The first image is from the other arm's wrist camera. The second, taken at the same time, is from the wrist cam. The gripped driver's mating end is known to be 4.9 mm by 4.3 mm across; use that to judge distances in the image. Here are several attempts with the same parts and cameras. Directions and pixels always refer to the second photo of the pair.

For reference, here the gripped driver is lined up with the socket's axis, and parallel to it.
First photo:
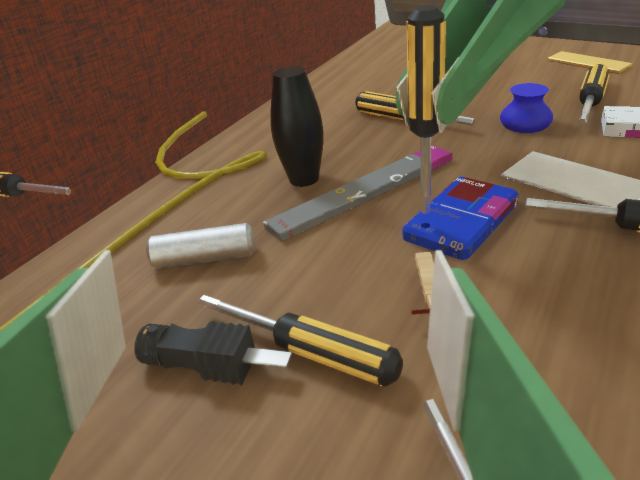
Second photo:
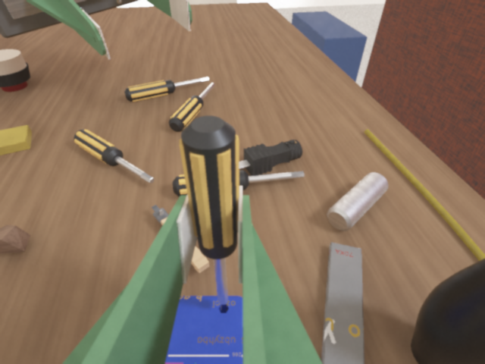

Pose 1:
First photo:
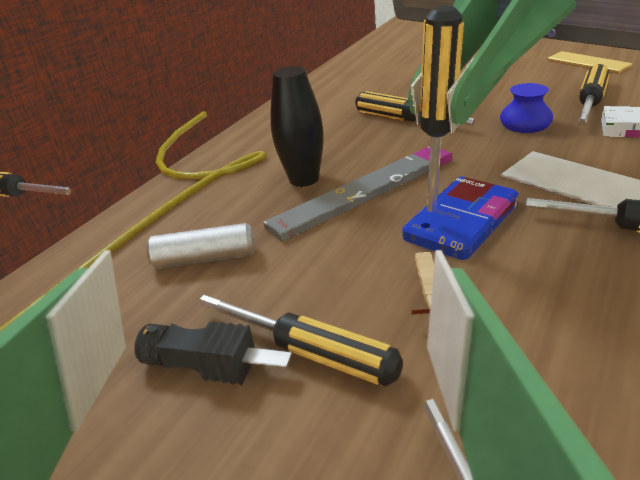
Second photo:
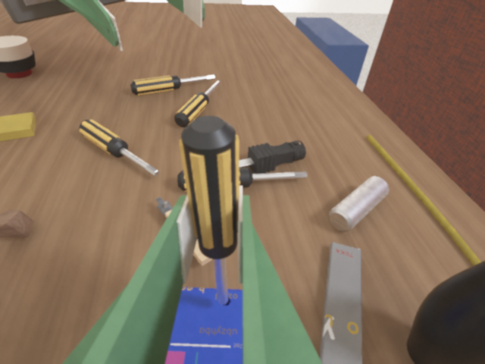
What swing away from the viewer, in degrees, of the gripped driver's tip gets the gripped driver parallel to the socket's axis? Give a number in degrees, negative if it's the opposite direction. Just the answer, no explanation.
-0.1
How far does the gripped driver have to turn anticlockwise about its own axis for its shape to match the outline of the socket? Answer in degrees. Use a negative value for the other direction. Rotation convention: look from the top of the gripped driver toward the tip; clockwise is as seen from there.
-1.2
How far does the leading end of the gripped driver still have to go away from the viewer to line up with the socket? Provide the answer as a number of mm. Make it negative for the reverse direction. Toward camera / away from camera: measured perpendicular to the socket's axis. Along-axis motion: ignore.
3.6
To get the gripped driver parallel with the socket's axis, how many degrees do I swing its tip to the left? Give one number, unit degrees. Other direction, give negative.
2.9
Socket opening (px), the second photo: (225, 301)

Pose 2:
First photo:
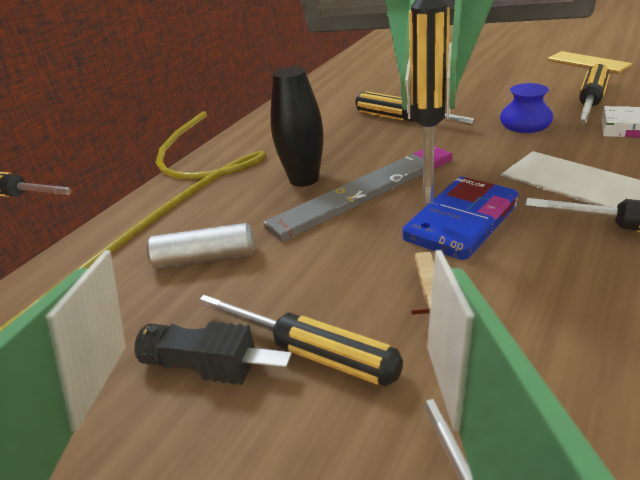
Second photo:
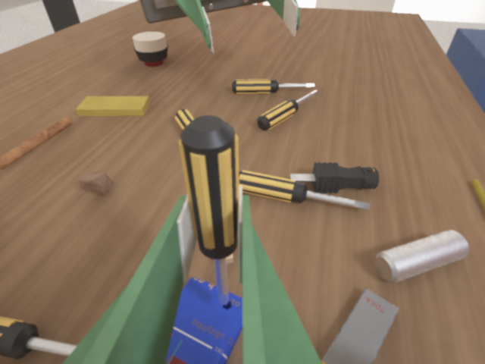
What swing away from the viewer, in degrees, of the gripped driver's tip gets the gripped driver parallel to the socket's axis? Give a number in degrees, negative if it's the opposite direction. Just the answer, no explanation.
0.0
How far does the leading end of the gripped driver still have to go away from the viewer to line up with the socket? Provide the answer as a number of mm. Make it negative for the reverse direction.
3.6
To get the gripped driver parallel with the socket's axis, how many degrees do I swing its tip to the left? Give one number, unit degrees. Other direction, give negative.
0.0
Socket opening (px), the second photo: (227, 304)

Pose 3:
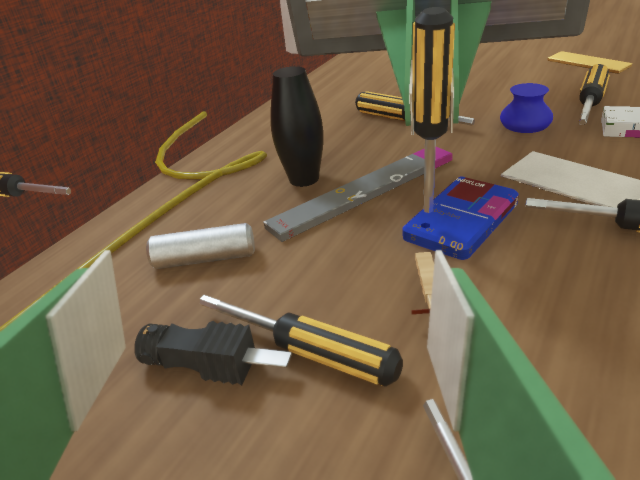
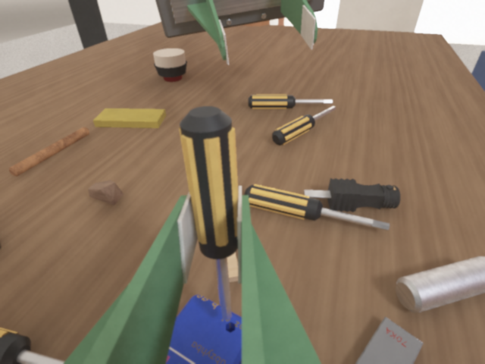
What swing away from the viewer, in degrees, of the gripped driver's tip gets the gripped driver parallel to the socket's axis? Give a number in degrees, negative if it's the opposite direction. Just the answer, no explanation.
4.6
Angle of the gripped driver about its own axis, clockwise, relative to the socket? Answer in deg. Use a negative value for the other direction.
-8.4
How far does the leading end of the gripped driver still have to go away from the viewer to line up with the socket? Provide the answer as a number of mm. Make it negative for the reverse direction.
-0.8
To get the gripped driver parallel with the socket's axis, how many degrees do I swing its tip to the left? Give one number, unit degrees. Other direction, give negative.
0.6
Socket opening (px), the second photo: (230, 327)

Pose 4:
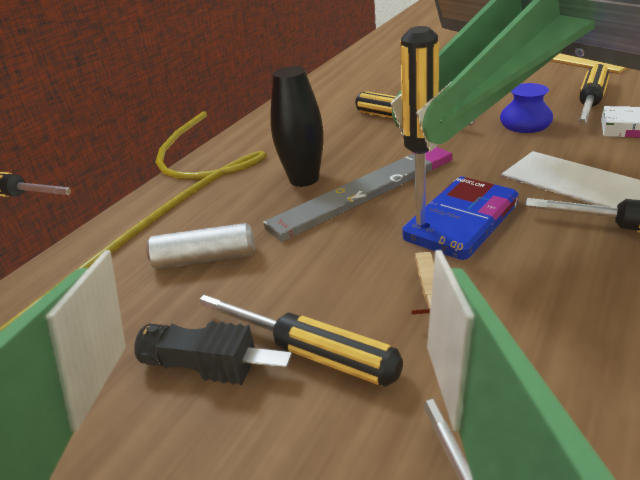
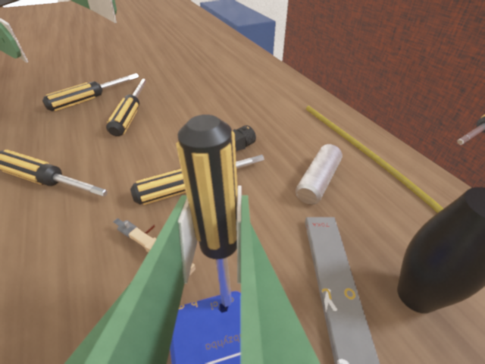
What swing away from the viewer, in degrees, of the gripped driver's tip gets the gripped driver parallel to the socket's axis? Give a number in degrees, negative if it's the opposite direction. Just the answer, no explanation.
2.4
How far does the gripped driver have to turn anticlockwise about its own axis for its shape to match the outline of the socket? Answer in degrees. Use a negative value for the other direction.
0.6
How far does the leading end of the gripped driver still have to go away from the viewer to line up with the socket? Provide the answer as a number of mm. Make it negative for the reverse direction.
-1.7
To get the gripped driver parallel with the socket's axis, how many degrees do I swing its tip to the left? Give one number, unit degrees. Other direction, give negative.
1.9
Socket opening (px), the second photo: (223, 307)
